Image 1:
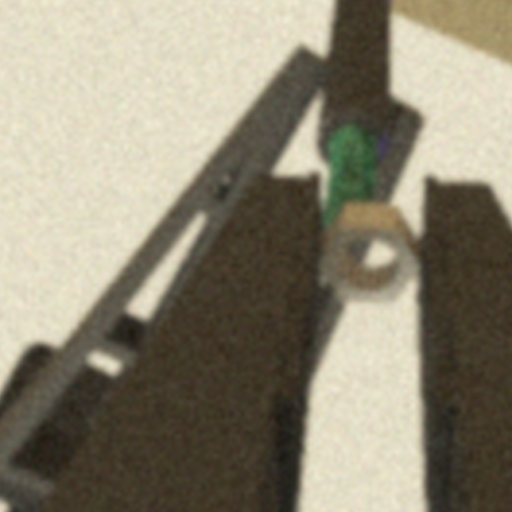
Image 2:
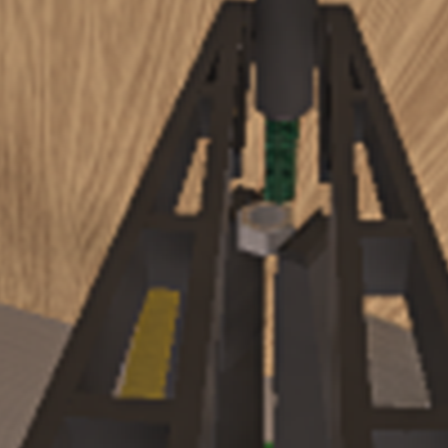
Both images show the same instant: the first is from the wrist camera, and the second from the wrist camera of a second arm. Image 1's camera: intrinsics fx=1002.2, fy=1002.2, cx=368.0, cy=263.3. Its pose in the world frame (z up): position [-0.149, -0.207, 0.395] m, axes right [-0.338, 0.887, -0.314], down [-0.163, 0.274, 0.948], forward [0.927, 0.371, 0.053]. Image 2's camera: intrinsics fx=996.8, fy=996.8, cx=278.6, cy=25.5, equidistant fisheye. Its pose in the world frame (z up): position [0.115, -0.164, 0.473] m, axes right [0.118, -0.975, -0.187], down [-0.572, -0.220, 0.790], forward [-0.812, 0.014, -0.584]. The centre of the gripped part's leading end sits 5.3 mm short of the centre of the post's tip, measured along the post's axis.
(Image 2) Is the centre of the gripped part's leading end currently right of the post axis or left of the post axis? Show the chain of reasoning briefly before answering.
Leading end at [267, 215], post at [279, 196]
Gap along the axis ≈ 5.3 mm
Pushed straight on, it lands at [267, 190]
Its miss has a component of 12.1 px left
Scale that way ≈ 5.73 px/mm
Offset = 12.1 / 5.73 = 2.1 mm
=> left
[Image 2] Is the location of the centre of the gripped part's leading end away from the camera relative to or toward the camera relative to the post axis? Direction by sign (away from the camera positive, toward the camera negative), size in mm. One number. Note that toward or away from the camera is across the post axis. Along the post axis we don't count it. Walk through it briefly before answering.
Image 2: leading end at [267, 215], post at [279, 196]
Image 1: leading end at [371, 240], post at [348, 217]
Let g be the gap along the axis, d the offset away from image 2's camera, and s the offset to the right in image 2
s ≈ -2.1 mm
In image 2 it looks 3.5 mm out along the axis: 0.84 g - 0.55 d = 3.5
In image 1 it looks 2.7 mm across the axis (right is positive): 0.46 d - 0.89 s = 2.7
Solving: g = 5.3 mm, d = 1.8 mm
=> 1.8
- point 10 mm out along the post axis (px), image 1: [345, 267]
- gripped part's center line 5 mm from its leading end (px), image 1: [368, 265]
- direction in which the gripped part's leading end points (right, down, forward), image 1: [0.07, -0.55, 0.83]
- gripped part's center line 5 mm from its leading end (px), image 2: [267, 238]
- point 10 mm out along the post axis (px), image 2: [277, 243]
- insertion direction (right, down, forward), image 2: [0.03, -0.92, -0.40]
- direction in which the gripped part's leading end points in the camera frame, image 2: [-0.02, -0.92, -0.38]
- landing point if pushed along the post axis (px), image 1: [372, 215]
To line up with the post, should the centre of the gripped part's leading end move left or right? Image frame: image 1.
left
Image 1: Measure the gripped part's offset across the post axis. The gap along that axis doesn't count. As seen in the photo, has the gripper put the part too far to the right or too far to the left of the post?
It has put it too far to the right.
